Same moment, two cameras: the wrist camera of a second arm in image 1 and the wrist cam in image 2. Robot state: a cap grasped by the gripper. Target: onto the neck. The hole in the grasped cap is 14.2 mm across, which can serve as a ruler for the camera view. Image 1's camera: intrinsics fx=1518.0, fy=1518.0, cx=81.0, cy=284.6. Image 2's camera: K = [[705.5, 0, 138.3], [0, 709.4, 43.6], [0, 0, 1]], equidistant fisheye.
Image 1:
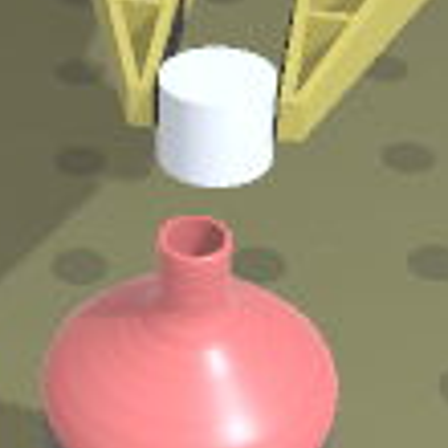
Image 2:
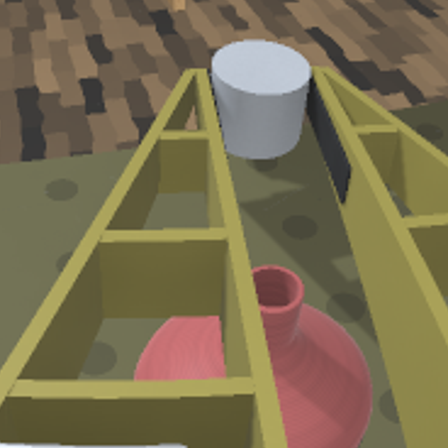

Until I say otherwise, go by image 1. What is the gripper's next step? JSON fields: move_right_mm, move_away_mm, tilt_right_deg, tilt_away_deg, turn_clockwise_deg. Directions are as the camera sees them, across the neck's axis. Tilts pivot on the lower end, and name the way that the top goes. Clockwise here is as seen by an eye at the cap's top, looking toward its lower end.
{"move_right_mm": -2.6, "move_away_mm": 14.5, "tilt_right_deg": 1, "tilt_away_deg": -3, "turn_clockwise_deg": 0}
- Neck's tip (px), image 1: [194, 237]
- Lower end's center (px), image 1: [214, 156]
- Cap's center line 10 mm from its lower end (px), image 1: [216, 99]
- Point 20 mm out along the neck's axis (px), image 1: [198, 141]
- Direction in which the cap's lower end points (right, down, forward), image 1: [0.02, 0.79, 0.61]
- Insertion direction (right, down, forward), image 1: [0.02, 0.76, 0.65]
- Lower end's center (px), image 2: [253, 129]
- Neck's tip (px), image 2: [272, 287]
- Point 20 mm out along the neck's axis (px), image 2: [284, 210]
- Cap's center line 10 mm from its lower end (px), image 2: [259, 85]
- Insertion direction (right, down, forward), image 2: [0.01, 0.88, 0.47]
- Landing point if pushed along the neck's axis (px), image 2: [242, 238]
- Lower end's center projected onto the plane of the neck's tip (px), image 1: [207, 293]
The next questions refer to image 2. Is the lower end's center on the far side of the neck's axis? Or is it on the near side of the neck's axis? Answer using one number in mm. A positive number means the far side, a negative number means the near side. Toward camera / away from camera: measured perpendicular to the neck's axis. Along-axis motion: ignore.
+12.8
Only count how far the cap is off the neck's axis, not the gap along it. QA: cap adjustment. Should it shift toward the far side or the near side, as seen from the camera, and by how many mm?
Near side, 12.8 mm
